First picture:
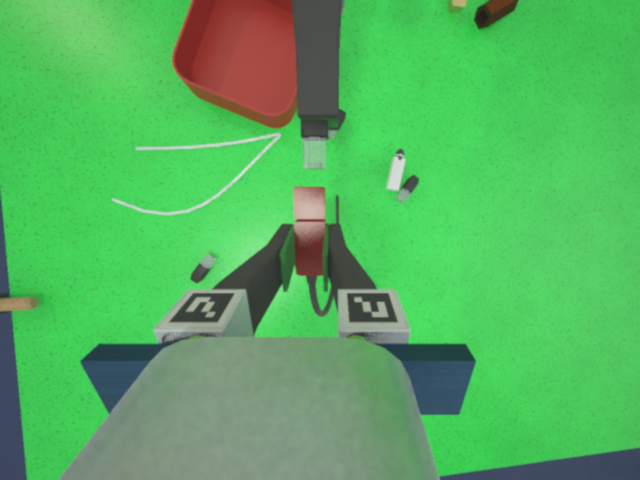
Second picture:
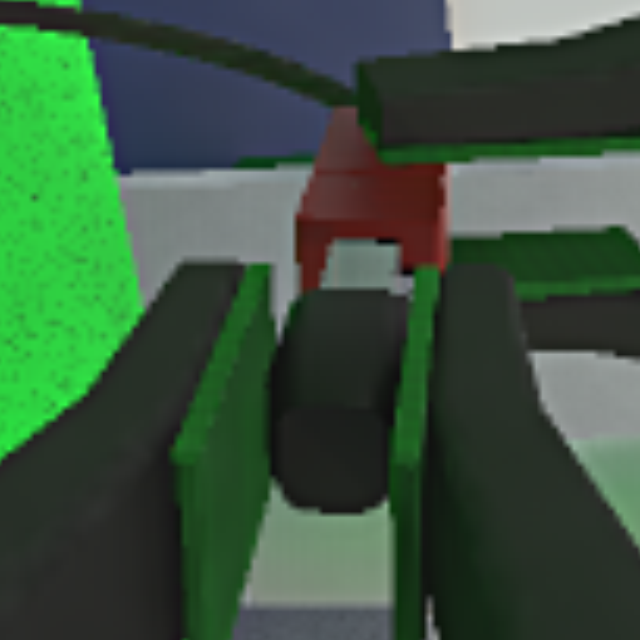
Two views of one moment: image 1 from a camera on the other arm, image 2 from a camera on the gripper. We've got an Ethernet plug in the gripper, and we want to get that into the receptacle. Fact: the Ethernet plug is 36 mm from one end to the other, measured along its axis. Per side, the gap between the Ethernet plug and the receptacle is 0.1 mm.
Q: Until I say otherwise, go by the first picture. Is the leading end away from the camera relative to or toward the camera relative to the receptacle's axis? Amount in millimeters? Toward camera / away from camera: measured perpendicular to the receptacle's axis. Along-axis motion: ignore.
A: 0.8 mm toward

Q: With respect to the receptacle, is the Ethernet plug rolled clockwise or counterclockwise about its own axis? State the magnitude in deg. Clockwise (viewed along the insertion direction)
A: 0°

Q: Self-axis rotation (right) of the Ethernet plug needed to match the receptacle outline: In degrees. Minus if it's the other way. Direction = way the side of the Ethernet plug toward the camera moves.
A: 0

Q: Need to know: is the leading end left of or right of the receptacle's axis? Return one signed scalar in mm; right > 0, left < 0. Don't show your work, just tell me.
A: 2.7
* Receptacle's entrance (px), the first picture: [310, 186]
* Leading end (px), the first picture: [315, 169]
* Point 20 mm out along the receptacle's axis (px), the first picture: [309, 147]
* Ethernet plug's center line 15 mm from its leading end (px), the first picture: [314, 138]
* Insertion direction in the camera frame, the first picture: [0.00, 0.98, 0.18]
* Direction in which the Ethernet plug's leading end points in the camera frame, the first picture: [0.00, 0.98, 0.18]
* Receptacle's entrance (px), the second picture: [368, 290]
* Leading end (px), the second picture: [366, 296]
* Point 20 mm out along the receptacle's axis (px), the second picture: [352, 366]
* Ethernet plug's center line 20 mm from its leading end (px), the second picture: [349, 378]
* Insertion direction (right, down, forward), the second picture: [-0.03, -0.42, 0.91]
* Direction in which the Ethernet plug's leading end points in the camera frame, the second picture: [-0.03, -0.42, 0.91]
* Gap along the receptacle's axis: 8.8 mm
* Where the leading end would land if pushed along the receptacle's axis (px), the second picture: [373, 265]
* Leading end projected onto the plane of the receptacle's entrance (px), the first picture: [315, 186]
